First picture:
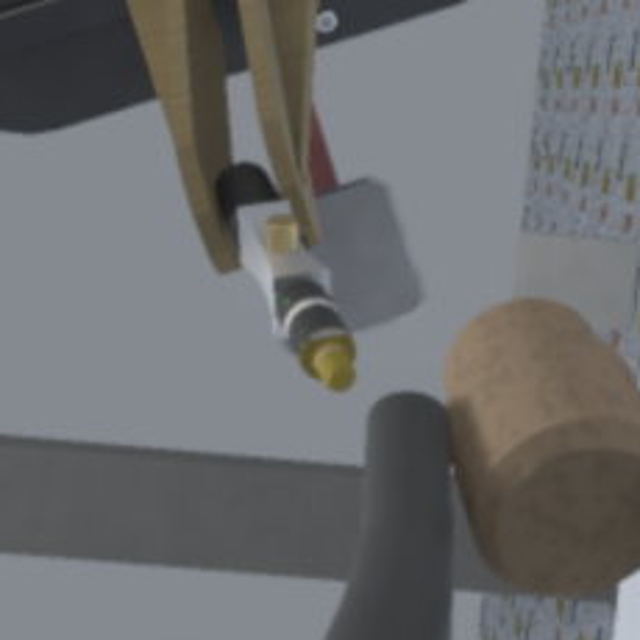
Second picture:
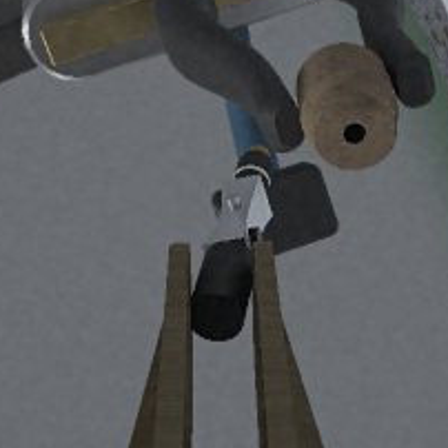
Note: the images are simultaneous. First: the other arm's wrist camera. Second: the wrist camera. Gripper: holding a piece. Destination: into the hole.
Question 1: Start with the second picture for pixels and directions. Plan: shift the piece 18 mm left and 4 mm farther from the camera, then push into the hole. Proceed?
Not yet. That move goes the wrong way. Swing the piece's rear end 9° right, pivoting on its tip. Shift the piece 18 mm right and 4 mm farther from the camera. Then push it straight in.
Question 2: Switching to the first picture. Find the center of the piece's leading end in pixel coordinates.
(341, 381)
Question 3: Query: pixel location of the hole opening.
(520, 365)
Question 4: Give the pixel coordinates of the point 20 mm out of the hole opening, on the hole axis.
(480, 268)
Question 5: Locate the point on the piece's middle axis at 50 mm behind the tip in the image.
(246, 196)
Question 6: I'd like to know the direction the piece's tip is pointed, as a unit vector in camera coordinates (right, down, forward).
[0.31, 0.35, -0.89]
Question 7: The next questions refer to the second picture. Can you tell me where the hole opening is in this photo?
(354, 133)
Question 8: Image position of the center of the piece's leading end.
(259, 151)
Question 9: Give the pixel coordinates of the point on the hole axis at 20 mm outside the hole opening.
(367, 183)
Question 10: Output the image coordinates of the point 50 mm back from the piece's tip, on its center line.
(218, 306)
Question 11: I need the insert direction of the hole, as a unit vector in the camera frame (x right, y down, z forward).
[-0.02, -0.47, 0.88]
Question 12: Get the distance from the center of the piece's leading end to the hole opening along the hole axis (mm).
8 mm
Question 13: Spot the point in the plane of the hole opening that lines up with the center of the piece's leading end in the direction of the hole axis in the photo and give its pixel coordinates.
(257, 133)
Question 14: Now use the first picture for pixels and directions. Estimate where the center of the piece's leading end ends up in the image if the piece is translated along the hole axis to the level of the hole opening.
(350, 425)
